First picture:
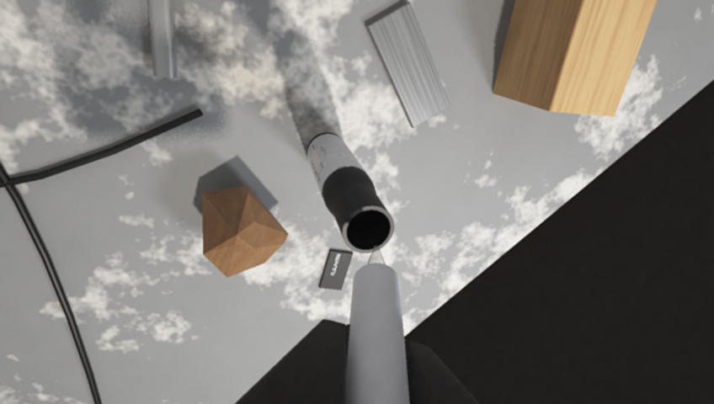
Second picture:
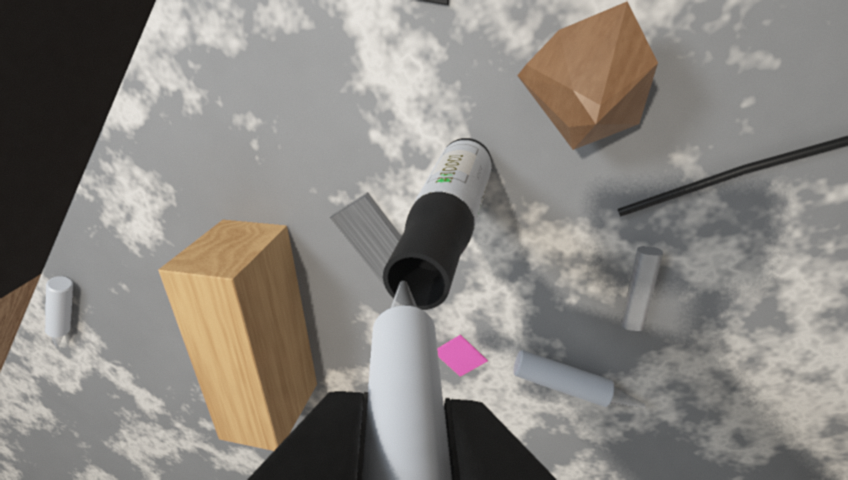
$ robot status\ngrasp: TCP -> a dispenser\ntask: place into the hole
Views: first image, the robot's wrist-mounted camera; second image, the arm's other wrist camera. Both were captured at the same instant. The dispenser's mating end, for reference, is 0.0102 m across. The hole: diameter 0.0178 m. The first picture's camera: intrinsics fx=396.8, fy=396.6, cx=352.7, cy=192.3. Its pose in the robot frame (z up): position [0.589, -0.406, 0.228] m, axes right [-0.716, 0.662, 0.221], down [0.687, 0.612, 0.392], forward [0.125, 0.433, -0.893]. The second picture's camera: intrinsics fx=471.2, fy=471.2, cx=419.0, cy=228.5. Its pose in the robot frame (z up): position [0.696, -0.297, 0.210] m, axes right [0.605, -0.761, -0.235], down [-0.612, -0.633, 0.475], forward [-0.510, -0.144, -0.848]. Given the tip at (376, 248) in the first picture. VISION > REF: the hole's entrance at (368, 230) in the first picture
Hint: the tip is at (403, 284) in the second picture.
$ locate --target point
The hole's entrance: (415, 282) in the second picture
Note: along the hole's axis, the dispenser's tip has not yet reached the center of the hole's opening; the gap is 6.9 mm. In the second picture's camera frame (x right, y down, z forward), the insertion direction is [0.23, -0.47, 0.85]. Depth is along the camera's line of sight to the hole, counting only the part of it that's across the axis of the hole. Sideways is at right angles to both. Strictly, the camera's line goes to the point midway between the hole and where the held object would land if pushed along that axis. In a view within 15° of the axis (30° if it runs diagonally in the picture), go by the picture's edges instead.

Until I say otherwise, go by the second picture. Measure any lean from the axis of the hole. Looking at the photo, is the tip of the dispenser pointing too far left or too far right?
It's pointing too far left.
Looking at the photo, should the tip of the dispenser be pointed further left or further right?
It should be pointed further right.
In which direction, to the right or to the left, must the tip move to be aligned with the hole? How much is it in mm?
Right, 3 mm
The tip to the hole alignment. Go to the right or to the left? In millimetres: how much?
Right, 3 mm
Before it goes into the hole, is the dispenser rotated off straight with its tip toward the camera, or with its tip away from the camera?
It's rotated with its tip away from the camera.
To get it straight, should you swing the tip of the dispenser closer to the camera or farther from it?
closer
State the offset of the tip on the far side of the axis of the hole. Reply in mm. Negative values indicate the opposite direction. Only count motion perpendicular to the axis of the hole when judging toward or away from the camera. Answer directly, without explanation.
-3
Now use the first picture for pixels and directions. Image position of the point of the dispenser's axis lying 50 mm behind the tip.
(375, 349)
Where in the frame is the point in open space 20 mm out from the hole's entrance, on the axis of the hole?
(383, 258)
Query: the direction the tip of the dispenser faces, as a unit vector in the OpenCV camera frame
[0.06, -0.41, 0.91]
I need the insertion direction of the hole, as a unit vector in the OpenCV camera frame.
[-0.22, -0.39, 0.89]
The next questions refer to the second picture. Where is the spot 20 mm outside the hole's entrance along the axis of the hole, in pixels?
(397, 325)
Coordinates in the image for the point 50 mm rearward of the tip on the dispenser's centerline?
(405, 428)
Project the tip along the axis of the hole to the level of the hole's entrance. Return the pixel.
(409, 270)
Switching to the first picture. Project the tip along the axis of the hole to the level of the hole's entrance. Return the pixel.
(371, 239)
